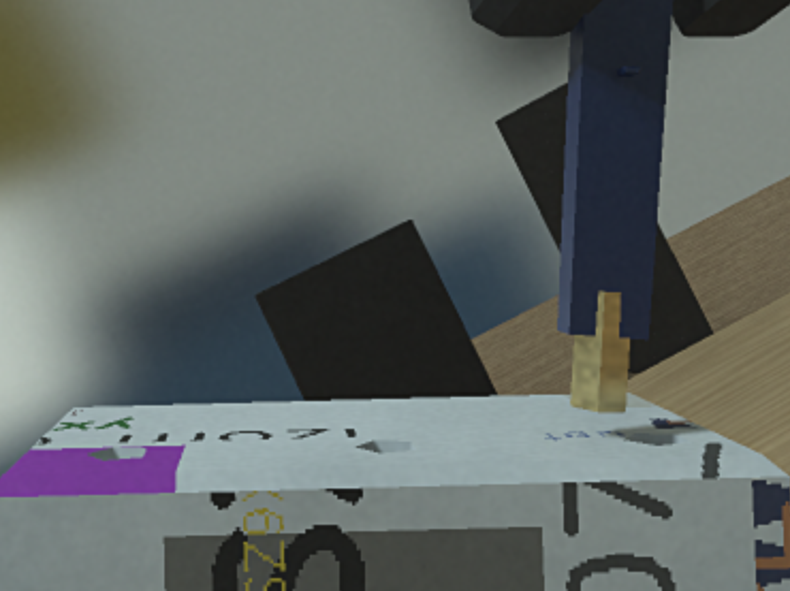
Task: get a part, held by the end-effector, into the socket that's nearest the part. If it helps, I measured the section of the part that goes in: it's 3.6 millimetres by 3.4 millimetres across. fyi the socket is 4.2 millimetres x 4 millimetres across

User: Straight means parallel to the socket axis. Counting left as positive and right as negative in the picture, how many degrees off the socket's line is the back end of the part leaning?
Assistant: -5°
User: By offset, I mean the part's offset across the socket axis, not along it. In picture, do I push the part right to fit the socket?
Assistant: Yes
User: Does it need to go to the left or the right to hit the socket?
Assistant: right
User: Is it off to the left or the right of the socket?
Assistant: left
